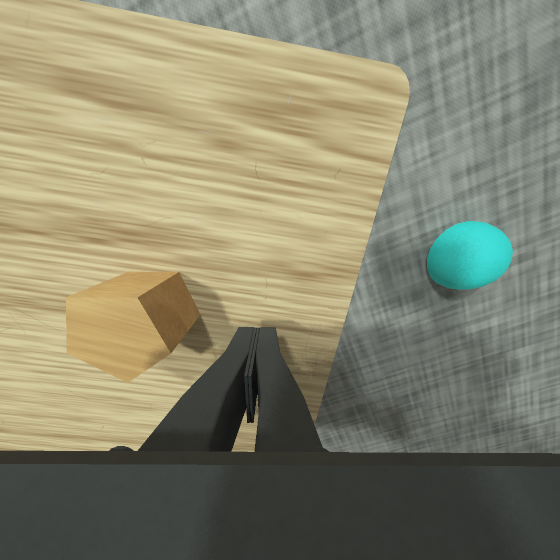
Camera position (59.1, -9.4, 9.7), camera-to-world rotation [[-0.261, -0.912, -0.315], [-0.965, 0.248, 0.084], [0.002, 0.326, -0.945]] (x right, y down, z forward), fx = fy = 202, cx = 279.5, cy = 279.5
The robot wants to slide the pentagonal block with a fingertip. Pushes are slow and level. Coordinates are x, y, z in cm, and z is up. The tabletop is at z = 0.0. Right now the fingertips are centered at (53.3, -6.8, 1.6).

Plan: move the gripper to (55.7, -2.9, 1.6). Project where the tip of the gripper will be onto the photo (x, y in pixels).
(161, 323)

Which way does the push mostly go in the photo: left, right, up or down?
left

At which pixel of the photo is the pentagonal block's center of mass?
(141, 318)

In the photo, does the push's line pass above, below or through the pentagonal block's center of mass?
Through it

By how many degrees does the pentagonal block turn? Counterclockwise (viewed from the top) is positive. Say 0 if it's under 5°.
0
